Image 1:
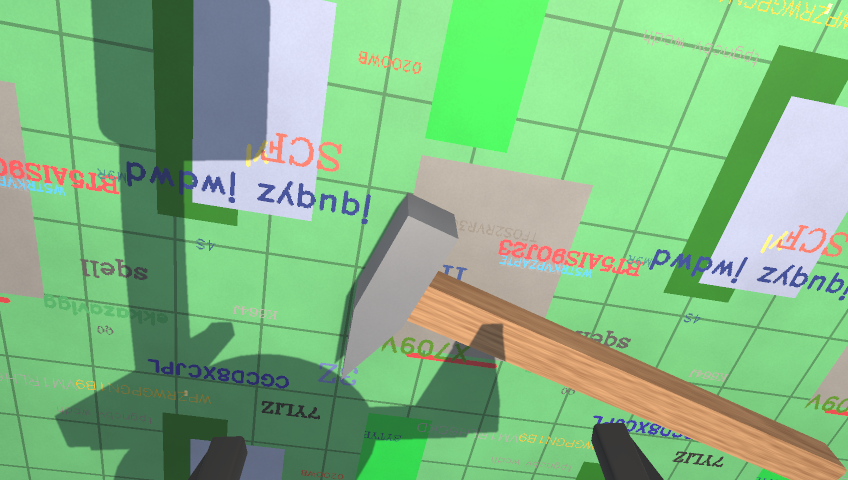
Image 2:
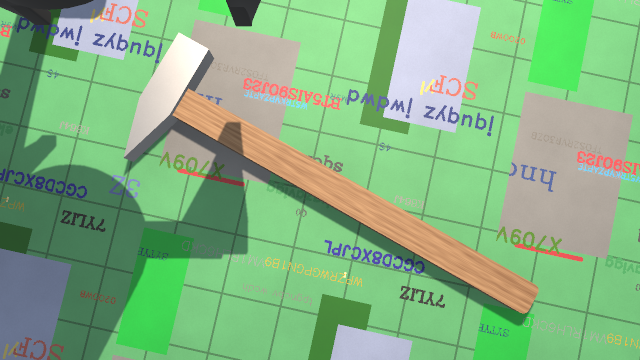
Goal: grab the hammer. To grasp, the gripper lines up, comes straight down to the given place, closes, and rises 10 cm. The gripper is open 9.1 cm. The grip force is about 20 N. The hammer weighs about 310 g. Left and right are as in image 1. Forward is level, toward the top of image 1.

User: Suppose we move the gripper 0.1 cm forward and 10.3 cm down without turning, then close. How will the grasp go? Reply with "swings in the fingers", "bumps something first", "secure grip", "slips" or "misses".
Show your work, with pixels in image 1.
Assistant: Open fingertips: (305, 248) and (522, 241)
Their height above the table: 0.8 cm
Way in: clear.
The fingers overlap it by 1.4 cm from their tips.
Width at the pads: 2.7 cm
Once gripped, the pads press on it about 20° from head-on.
Weight: about 310 g
Center of mass: (439, 299), 2.9 cm horizontally from the middle of where it's gripped
That's more twist than the pads can resist.
Answer: swings in the fingers

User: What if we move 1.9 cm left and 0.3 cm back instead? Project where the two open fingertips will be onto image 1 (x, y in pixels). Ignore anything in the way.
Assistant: (176, 455) and (521, 443)

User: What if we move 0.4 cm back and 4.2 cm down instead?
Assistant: (278, 353) and (554, 344)

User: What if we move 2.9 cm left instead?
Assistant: (134, 446) and (482, 434)

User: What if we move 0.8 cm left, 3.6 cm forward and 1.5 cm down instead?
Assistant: (209, 298) and (564, 287)

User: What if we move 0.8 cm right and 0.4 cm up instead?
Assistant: (274, 455) and (626, 443)
